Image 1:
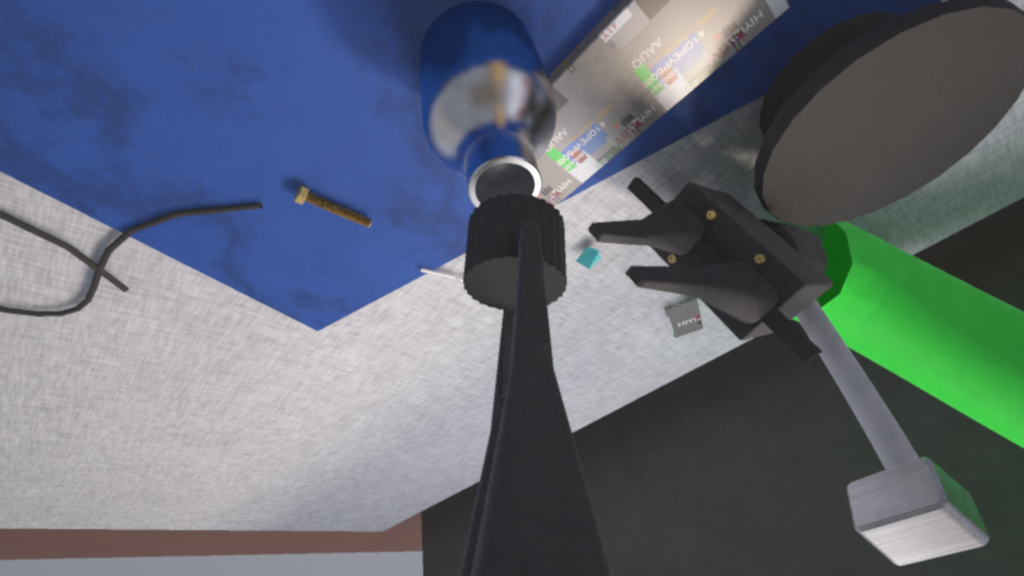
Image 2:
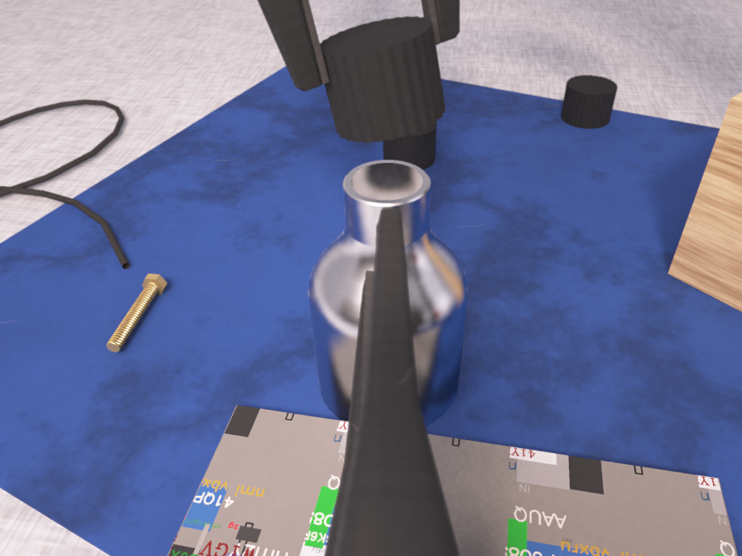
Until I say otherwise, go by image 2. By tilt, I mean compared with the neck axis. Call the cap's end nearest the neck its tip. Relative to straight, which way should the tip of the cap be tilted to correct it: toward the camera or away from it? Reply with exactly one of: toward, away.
away

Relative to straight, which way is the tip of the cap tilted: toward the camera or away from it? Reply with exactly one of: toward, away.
toward

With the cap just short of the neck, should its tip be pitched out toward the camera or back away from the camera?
Back away from the camera

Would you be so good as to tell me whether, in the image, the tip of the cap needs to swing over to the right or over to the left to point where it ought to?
It needs to swing 11° over to the left.

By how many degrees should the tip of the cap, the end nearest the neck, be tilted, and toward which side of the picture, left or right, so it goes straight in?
11° to the left

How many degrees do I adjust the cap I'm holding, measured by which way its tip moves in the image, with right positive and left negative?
-11°

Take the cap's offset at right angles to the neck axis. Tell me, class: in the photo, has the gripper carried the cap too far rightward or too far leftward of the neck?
It has carried it too far rightward.
